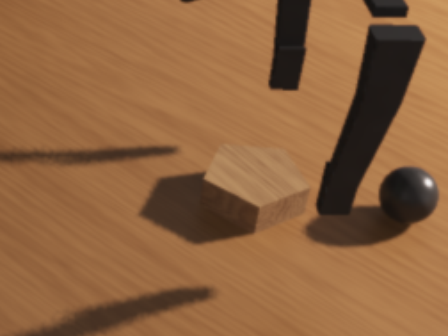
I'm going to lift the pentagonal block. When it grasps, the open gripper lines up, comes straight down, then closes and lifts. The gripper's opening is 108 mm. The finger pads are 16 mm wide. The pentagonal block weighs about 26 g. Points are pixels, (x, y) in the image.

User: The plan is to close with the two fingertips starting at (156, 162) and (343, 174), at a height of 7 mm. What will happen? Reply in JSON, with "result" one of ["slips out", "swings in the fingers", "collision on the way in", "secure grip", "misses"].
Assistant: {"result": "secure grip"}
